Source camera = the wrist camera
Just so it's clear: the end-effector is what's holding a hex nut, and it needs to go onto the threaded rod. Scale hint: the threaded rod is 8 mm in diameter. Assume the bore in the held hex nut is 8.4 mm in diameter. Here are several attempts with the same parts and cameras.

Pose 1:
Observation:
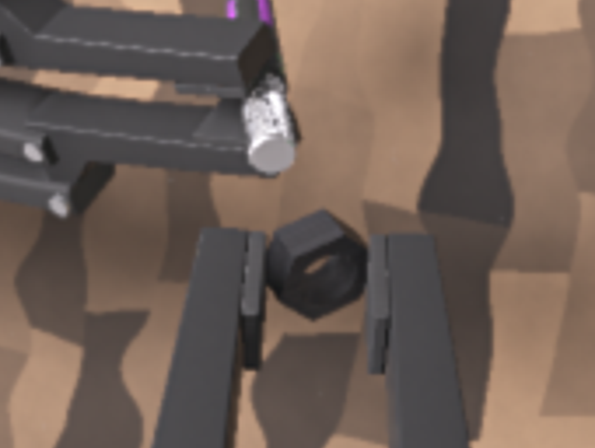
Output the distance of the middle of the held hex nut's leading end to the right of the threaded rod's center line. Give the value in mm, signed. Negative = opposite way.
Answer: 3
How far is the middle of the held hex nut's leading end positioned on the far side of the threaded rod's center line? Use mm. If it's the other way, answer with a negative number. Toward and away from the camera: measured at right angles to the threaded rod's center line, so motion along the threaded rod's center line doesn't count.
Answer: -4
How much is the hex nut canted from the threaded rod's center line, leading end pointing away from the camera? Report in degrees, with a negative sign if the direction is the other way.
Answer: 0
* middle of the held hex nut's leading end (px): (307, 250)

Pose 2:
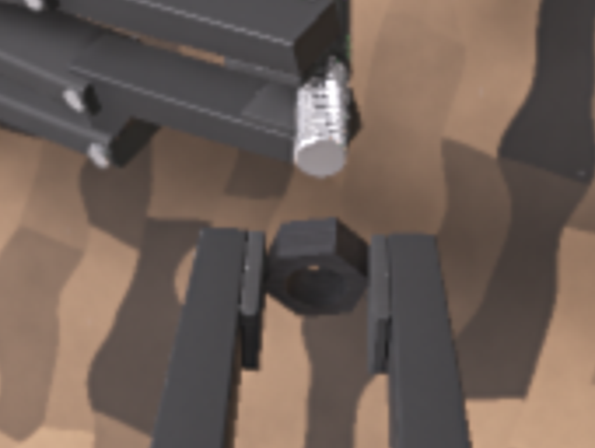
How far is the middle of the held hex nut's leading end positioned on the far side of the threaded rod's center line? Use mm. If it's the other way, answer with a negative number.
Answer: 4
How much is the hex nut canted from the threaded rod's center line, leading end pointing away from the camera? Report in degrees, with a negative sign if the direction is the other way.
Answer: 0
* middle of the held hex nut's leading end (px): (318, 249)

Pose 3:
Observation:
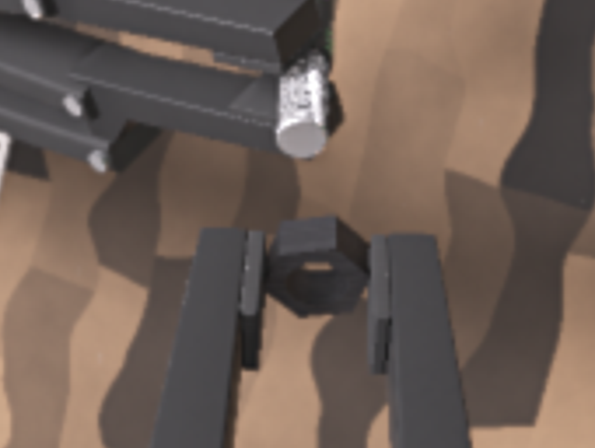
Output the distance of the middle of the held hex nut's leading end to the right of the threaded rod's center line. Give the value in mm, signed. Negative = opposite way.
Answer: 3
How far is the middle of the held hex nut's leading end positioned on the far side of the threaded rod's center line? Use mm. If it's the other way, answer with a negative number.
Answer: 2
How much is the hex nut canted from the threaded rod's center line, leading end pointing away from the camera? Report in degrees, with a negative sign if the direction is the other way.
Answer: 0
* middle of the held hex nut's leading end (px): (317, 249)

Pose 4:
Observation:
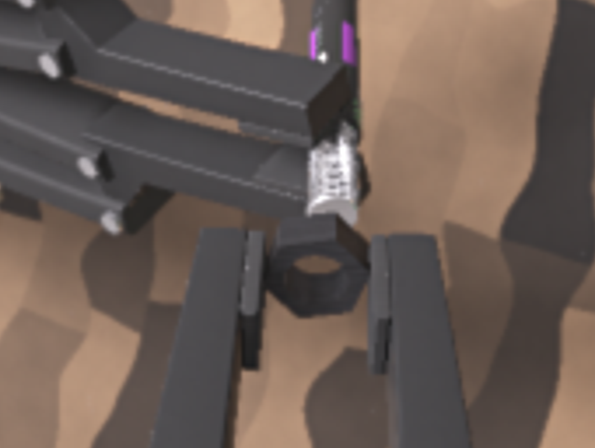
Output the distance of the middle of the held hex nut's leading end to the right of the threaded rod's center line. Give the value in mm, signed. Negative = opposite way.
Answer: -2
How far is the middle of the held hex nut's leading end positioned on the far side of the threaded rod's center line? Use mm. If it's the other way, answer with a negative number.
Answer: -4
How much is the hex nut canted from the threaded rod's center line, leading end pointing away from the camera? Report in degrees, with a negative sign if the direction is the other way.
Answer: 6
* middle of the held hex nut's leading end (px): (318, 250)

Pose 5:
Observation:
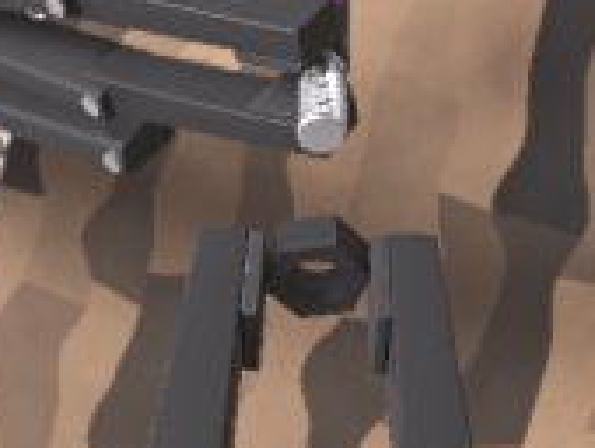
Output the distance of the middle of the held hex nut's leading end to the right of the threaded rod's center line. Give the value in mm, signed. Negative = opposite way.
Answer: 0
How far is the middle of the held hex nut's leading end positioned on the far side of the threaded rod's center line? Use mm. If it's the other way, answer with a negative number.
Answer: 0
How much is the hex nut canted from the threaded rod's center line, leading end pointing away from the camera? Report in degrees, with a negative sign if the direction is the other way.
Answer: 0
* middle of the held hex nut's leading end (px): (317, 249)

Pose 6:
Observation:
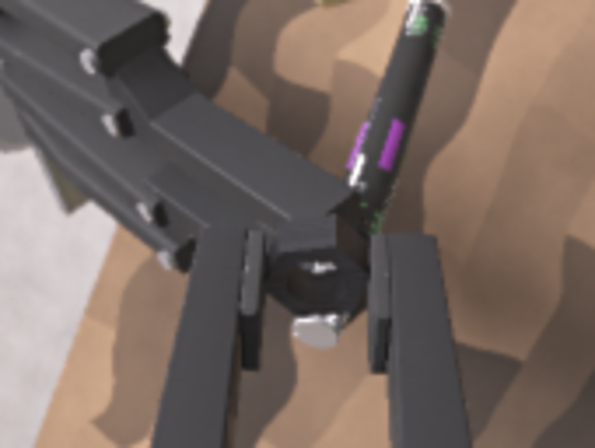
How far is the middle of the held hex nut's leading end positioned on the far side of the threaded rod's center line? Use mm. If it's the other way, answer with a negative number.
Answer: -26
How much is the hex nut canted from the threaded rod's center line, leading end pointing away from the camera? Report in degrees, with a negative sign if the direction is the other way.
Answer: 8
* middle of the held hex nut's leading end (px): (317, 249)
